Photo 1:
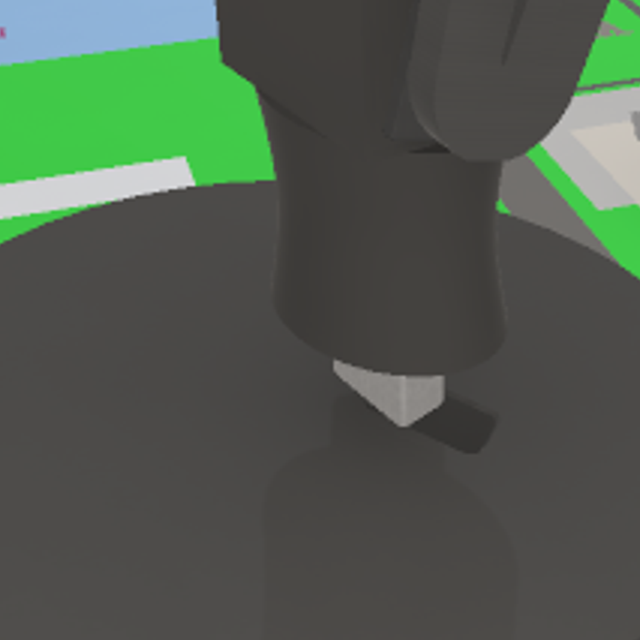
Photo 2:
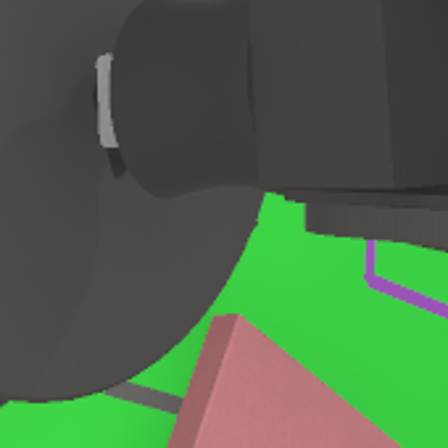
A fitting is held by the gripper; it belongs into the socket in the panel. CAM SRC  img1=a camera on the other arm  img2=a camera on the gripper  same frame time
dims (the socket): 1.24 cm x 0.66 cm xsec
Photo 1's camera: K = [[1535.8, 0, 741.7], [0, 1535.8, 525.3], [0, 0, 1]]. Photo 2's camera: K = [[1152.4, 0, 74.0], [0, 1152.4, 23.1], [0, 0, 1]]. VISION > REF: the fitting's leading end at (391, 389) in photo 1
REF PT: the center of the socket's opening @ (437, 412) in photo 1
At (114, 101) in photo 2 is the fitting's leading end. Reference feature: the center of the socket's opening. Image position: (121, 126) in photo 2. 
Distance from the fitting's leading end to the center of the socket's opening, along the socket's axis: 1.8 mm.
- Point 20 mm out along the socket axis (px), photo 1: (448, 233)
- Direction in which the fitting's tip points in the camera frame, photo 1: [-0.12, 0.76, 0.63]
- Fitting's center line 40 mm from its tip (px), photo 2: (379, 80)
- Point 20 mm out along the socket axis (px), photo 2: (240, 128)
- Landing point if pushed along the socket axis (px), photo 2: (105, 101)
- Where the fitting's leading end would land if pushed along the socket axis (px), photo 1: (391, 404)
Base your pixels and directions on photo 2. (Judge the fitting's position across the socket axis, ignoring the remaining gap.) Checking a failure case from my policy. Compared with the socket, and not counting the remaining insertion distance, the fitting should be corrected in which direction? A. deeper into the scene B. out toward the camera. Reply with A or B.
A
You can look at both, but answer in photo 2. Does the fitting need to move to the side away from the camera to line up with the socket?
Yes
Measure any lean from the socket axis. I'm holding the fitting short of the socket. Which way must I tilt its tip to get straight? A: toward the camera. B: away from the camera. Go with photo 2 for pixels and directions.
A
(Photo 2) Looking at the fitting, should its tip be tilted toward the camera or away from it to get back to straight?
toward
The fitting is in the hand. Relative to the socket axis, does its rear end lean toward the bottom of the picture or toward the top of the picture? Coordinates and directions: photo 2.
Up
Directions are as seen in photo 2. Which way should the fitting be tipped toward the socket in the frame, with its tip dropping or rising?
rising
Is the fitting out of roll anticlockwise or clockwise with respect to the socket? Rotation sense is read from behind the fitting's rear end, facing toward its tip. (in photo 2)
Clockwise
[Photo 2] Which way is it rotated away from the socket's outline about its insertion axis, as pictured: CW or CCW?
CW
